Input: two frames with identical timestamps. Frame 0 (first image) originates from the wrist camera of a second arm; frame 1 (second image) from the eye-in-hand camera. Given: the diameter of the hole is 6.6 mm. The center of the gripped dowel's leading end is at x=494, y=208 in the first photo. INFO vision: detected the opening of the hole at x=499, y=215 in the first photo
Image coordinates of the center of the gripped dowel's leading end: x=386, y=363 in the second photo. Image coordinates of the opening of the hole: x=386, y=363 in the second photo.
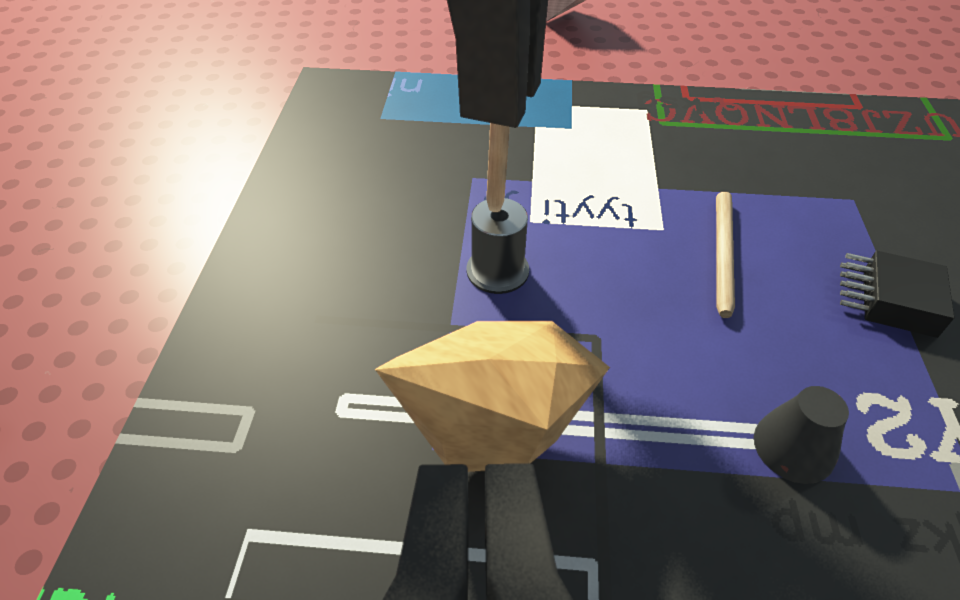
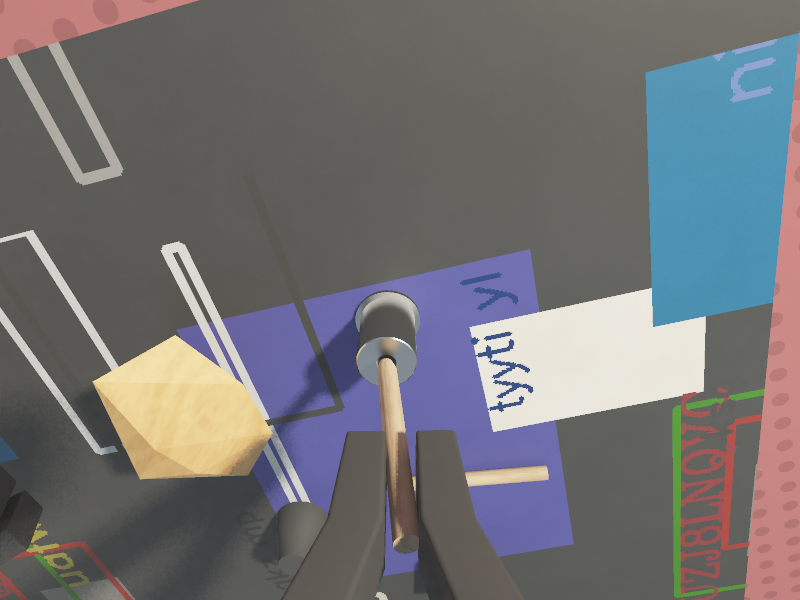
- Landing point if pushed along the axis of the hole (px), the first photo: x=494, y=214
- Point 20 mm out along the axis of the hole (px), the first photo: x=501, y=170
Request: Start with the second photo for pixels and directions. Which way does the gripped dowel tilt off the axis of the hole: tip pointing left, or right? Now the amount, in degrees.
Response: Left, 5°
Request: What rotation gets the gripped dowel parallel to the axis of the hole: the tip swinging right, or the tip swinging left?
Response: Right
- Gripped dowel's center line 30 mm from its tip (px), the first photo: x=499, y=132
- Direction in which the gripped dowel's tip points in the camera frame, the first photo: [-0.04, 0.72, 0.69]
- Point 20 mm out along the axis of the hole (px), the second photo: x=385, y=402
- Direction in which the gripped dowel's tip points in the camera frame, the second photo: [-0.10, -0.48, 0.87]
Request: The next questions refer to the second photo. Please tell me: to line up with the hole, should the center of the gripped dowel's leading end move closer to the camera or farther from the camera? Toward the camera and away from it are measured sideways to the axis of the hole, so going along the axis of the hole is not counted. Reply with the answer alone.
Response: Farther
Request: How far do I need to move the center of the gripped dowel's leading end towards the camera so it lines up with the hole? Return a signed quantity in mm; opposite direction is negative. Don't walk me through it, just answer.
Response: -1.8
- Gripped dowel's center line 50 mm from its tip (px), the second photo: x=400, y=485
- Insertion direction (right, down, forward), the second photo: [-0.01, -0.48, 0.87]
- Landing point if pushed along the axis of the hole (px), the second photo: x=386, y=358
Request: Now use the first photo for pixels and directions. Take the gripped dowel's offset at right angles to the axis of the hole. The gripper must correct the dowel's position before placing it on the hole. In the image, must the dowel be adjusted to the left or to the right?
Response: To the right
